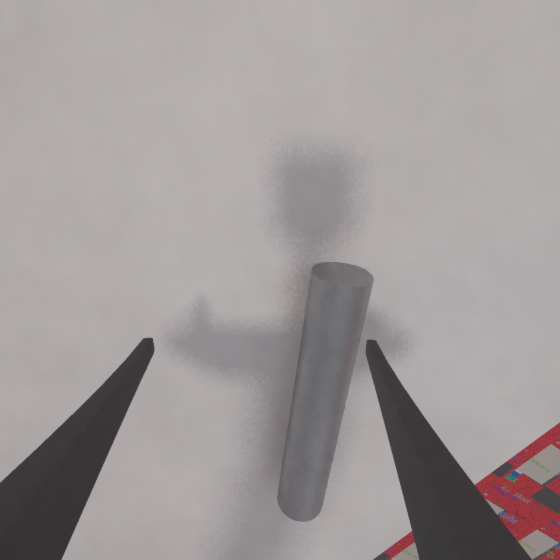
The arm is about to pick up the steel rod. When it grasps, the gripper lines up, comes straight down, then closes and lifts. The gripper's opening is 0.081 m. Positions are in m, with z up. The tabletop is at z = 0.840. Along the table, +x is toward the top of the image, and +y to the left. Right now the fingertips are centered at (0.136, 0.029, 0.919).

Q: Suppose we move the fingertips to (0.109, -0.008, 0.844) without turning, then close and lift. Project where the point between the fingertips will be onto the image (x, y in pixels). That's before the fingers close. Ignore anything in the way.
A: (331, 313)

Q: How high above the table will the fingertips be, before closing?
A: 0.004 m

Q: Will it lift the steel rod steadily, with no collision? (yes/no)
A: no

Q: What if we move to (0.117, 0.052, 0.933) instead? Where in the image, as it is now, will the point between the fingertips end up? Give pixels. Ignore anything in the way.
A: (195, 408)

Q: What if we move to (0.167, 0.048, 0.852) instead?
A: (228, 219)

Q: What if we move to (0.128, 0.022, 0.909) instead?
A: (277, 348)

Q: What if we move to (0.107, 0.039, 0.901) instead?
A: (241, 376)
